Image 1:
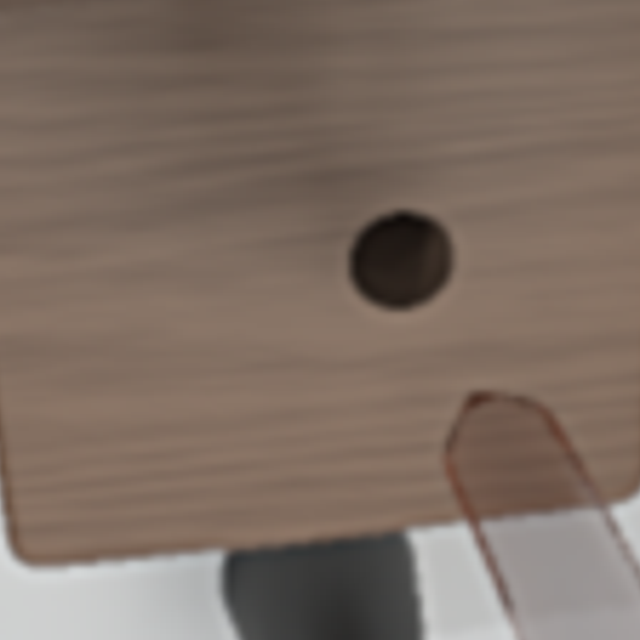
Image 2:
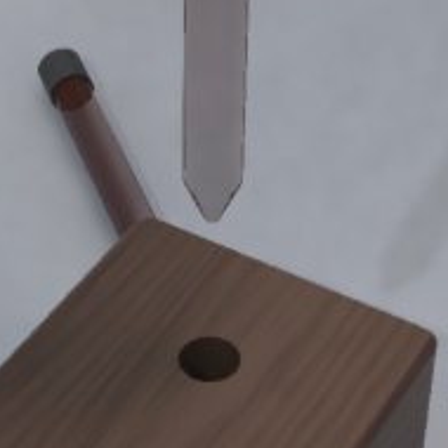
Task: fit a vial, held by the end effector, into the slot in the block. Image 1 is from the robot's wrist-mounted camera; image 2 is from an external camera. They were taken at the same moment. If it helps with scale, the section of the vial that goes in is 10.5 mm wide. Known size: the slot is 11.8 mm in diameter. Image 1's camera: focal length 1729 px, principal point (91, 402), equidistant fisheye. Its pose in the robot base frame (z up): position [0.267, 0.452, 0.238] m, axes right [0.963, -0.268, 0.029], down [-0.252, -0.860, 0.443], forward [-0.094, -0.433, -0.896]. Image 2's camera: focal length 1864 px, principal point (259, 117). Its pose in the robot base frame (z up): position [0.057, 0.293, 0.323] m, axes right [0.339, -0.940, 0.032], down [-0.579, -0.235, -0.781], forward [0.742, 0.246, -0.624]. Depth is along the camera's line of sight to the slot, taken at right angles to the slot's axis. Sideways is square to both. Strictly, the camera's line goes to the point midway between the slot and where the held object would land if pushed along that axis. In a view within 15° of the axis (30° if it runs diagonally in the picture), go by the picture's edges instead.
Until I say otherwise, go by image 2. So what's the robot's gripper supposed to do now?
It's lined up and straight, so guide it straight in.
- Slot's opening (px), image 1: (401, 261)
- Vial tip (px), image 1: (479, 402)
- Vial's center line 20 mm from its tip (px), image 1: (535, 514)
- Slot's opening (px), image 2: (209, 359)
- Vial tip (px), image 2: (212, 218)
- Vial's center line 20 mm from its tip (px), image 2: (213, 129)
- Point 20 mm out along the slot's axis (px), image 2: (211, 281)
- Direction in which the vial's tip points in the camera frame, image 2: [-0.03, 0.78, 0.62]
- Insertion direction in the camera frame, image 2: [-0.03, 0.78, 0.62]
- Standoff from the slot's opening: 35 mm
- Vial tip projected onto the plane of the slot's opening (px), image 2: (209, 357)
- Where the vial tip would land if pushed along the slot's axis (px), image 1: (404, 258)
